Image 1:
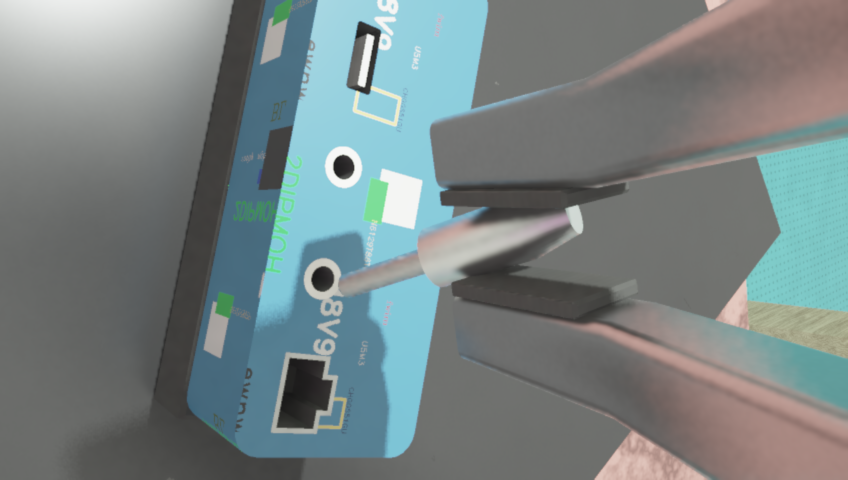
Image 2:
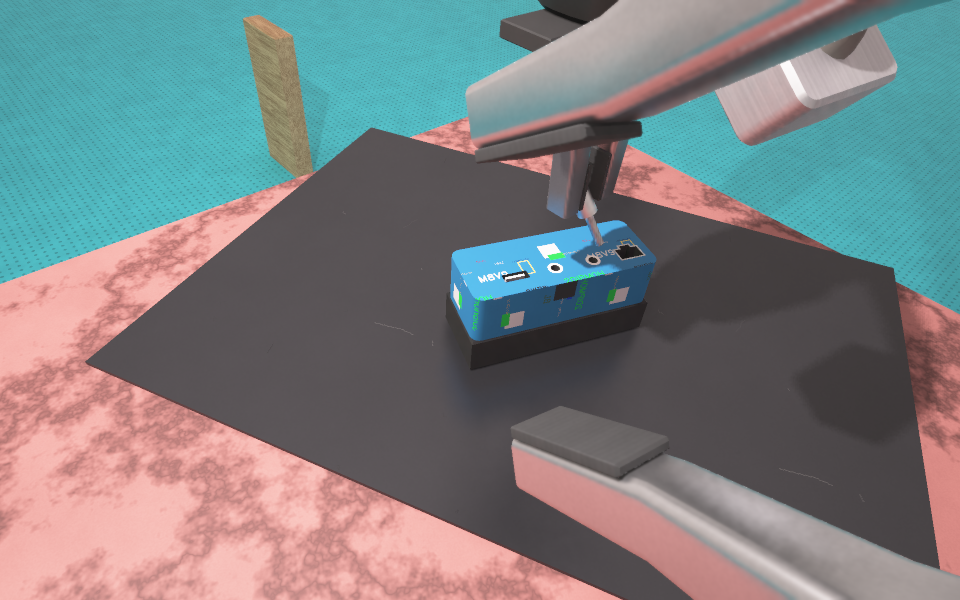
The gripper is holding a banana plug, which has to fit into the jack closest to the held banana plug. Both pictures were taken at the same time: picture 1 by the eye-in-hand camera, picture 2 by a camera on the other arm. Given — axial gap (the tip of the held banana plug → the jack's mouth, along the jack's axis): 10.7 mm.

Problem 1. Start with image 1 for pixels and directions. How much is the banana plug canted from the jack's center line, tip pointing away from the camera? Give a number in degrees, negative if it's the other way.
-20.2

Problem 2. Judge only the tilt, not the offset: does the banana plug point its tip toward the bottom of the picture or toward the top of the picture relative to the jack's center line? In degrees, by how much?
22.9° down

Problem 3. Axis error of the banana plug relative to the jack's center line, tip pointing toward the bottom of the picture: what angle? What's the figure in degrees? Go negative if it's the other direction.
+22.9

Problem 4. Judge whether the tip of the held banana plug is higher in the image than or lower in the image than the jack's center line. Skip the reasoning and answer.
Lower

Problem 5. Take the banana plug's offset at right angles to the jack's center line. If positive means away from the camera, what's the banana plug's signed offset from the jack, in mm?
-1.6 mm

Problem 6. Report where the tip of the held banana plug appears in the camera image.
[343, 287]

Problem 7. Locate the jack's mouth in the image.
[322, 278]

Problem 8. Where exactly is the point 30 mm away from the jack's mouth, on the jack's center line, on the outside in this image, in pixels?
[419, 296]

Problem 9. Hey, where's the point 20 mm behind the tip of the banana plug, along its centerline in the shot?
[445, 253]

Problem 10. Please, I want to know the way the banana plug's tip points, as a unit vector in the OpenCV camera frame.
[-0.83, 0.28, 0.48]

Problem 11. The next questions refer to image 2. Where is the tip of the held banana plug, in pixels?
[600, 244]

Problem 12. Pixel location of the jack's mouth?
[593, 260]

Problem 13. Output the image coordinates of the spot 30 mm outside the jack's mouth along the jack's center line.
[605, 209]

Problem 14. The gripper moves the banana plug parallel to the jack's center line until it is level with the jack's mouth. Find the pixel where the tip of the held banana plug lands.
[595, 261]

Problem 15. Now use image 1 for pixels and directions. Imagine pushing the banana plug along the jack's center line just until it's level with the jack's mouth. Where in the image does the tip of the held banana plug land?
[314, 281]

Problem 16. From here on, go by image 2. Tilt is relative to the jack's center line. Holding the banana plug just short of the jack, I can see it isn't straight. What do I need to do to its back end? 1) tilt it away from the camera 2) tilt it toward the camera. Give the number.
2

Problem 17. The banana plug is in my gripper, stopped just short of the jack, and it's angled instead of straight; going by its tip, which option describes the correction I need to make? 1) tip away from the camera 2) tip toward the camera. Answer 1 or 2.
1
